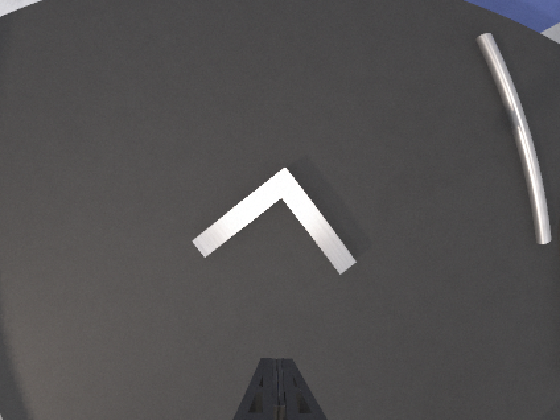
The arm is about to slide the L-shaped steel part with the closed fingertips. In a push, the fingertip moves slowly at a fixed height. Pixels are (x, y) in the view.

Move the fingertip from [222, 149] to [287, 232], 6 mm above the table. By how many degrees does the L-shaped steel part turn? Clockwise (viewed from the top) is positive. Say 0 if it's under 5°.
0
